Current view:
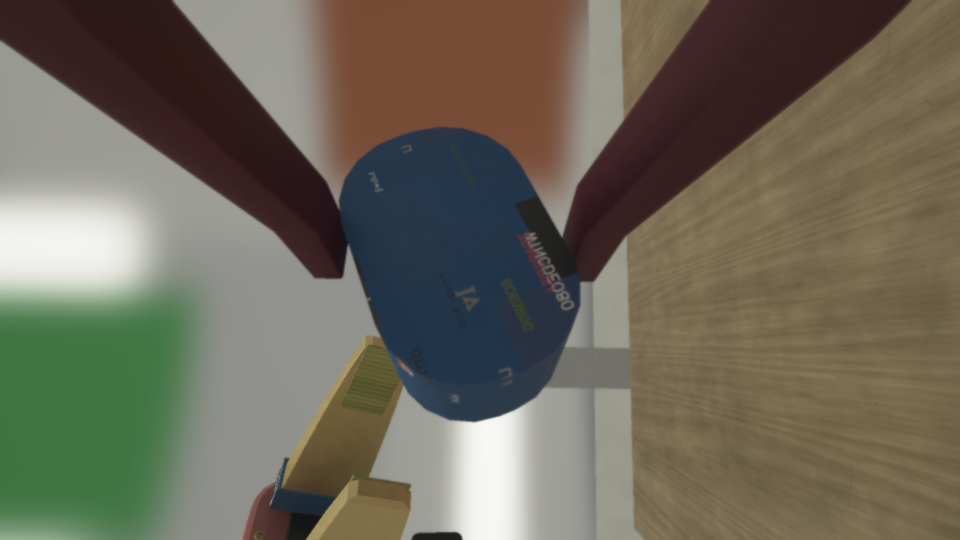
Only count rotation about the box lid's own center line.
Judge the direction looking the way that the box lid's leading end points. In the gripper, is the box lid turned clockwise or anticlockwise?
Anticlockwise
